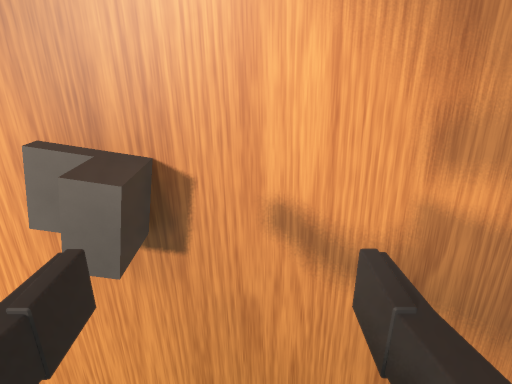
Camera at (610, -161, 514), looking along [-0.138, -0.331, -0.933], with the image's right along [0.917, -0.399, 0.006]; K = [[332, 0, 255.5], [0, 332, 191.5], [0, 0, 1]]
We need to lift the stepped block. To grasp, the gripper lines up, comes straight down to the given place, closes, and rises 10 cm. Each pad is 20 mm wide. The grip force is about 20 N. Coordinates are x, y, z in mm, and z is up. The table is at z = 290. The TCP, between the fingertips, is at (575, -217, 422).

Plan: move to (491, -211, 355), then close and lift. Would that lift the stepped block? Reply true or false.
false

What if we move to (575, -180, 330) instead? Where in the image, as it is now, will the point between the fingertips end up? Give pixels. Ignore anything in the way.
(208, 126)

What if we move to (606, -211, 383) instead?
(292, 186)

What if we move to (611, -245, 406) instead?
(344, 278)

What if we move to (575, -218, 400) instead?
(228, 245)

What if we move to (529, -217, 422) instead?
(105, 323)

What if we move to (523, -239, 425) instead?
(119, 379)

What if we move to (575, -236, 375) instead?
(248, 250)

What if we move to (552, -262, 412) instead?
(222, 365)
